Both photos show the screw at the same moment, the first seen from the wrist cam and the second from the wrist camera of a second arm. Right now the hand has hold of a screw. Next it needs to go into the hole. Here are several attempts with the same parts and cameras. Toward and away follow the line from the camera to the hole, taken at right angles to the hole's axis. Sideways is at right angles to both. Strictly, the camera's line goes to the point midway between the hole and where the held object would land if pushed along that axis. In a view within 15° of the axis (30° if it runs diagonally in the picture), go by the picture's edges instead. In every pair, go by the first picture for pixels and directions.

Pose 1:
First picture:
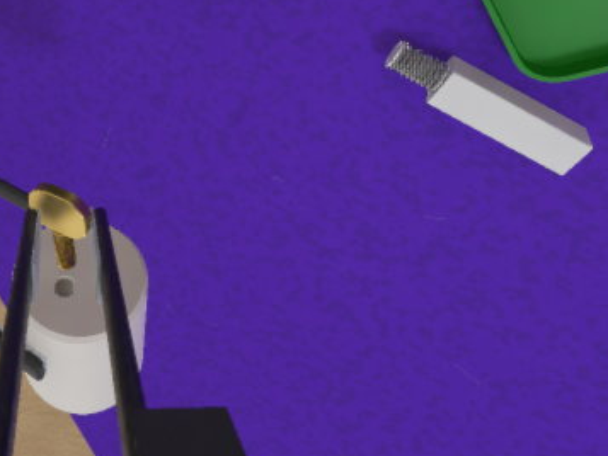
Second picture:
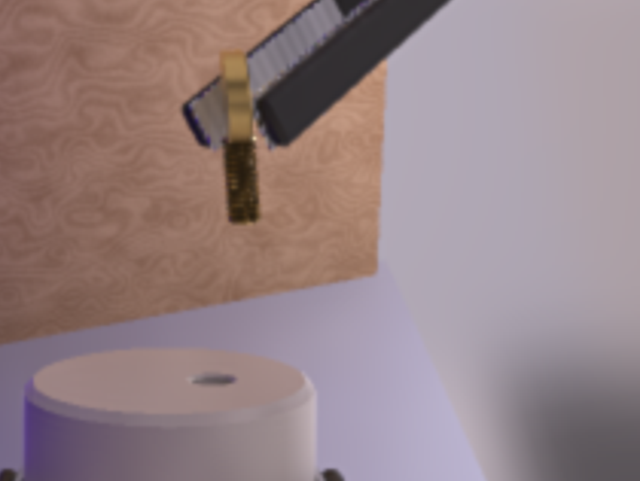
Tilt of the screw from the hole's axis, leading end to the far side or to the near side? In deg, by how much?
8° to the near side
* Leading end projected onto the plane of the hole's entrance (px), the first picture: (69, 308)

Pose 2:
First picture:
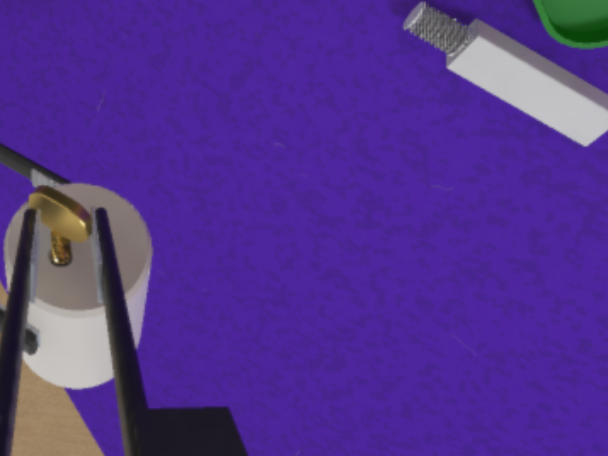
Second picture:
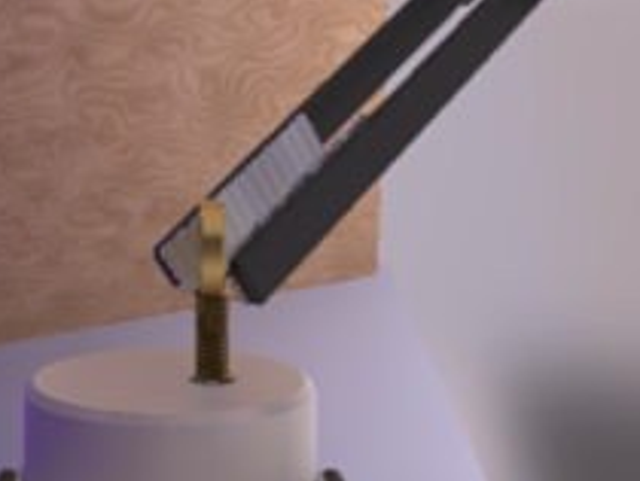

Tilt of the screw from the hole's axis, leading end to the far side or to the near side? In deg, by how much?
0°
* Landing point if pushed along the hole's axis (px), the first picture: (61, 255)

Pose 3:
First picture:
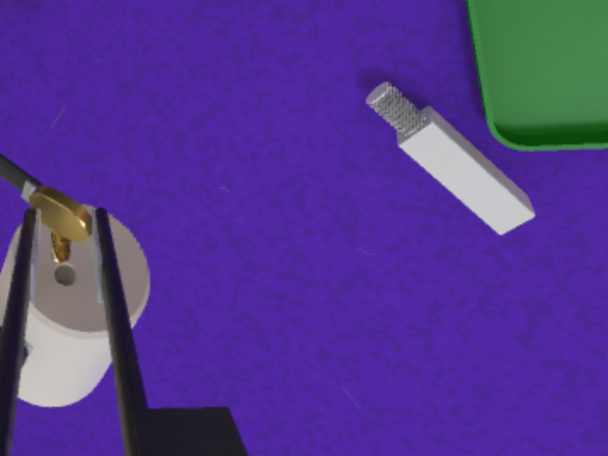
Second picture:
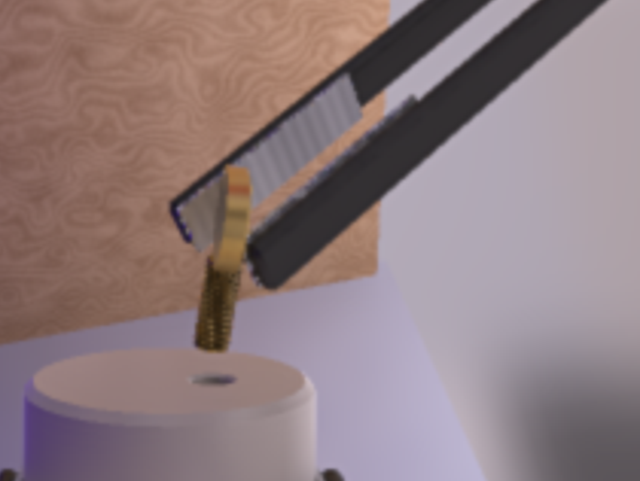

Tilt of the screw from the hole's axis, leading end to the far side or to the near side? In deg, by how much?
6° to the far side
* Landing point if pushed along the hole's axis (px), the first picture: (56, 265)
